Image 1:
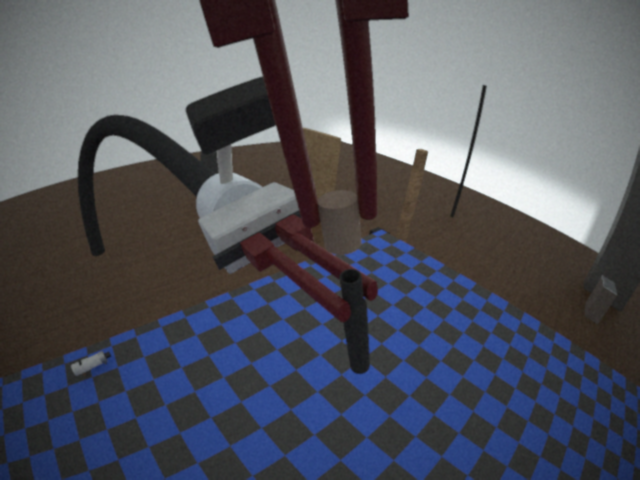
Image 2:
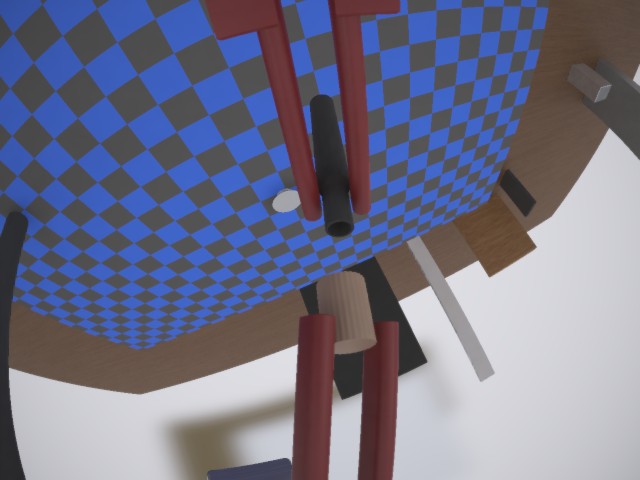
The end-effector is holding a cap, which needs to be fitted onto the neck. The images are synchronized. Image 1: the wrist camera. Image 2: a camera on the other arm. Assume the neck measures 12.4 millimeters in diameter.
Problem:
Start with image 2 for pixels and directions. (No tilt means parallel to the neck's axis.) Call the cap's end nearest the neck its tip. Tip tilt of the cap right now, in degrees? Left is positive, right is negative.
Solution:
+2°
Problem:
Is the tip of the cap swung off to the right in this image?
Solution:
No.
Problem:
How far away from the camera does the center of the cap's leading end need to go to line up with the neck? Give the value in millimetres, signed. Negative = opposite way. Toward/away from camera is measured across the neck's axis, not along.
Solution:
-0.5
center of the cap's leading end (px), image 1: (343, 243)
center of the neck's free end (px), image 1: (350, 276)
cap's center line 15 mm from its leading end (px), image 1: (339, 217)
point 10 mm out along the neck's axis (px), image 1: (348, 263)
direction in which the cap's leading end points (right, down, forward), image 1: [0.15, 0.82, 0.56]
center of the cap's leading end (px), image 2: (340, 283)
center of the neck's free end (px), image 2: (339, 229)
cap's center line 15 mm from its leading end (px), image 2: (346, 320)
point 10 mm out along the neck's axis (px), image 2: (342, 249)
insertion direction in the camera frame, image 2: [-0.07, -0.82, 0.57]
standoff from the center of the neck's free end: 24.8 mm
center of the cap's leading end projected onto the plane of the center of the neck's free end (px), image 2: (334, 230)
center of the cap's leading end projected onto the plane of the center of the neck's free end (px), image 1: (347, 279)
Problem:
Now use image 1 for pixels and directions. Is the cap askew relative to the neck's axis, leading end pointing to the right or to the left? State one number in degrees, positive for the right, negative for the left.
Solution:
0
